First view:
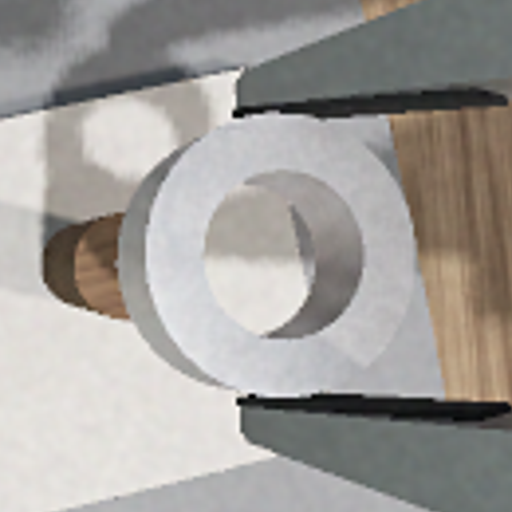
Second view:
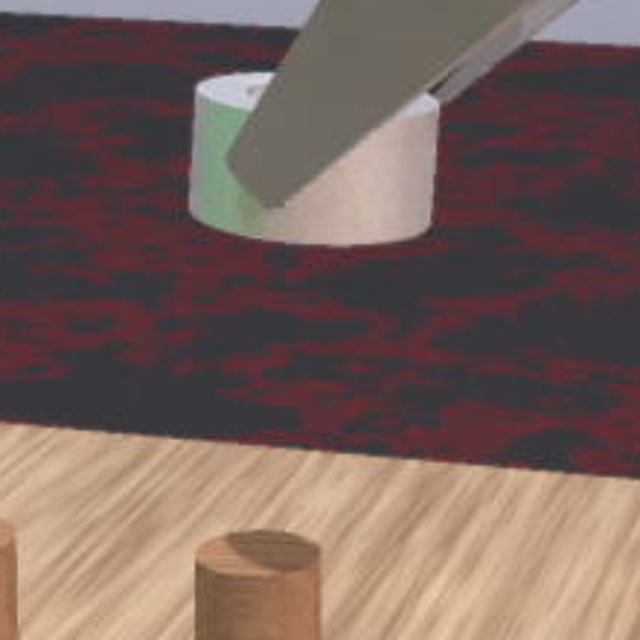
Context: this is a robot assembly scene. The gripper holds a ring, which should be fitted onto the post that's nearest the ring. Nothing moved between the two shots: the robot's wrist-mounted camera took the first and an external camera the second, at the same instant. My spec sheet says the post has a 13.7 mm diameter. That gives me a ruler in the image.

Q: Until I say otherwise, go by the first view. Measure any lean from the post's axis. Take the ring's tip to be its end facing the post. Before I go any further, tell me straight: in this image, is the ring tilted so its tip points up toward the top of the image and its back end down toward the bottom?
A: No
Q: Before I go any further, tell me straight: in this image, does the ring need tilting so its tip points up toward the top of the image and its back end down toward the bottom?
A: Yes
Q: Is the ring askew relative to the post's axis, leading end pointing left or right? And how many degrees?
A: Left, 3°
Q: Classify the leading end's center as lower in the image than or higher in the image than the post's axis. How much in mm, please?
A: Higher, 0.8 mm
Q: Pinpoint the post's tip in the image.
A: (127, 266)
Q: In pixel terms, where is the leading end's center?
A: (243, 260)
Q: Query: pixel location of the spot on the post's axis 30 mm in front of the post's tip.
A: (171, 267)
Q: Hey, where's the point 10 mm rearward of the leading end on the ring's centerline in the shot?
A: (275, 256)
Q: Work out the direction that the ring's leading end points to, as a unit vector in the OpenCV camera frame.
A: [-0.16, 0.00, 0.99]
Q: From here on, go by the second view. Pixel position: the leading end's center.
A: (310, 216)
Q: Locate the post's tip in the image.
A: (258, 552)
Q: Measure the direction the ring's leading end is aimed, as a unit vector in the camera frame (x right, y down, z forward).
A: [-0.08, 0.98, 0.16]
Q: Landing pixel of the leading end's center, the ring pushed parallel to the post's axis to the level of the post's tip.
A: (309, 557)
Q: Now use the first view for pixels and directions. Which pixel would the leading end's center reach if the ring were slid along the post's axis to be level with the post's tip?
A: (172, 260)
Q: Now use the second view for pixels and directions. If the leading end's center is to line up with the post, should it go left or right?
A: Left
